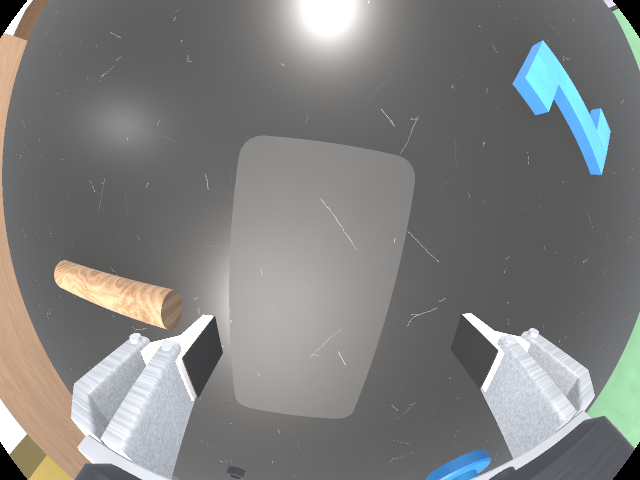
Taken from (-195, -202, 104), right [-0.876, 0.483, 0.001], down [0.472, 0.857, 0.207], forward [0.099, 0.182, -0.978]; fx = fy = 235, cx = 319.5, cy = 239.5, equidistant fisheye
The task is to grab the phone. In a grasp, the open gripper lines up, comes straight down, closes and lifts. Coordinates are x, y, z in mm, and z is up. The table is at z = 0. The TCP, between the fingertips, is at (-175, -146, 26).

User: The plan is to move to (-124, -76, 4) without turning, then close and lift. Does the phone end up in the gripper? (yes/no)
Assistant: no

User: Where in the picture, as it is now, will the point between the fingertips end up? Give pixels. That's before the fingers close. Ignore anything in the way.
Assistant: (317, 418)
